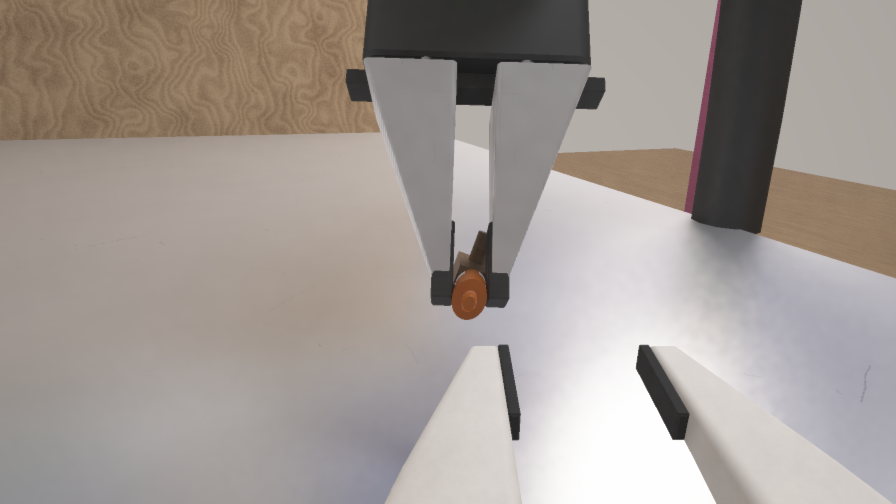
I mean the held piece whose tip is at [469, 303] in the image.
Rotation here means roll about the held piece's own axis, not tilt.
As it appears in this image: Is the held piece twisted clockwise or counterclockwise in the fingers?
Clockwise

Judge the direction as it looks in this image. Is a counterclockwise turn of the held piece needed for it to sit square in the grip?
Yes

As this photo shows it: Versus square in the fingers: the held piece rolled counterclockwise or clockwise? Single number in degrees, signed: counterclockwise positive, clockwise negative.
-18

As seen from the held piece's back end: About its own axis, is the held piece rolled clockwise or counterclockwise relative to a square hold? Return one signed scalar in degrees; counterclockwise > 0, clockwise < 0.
18
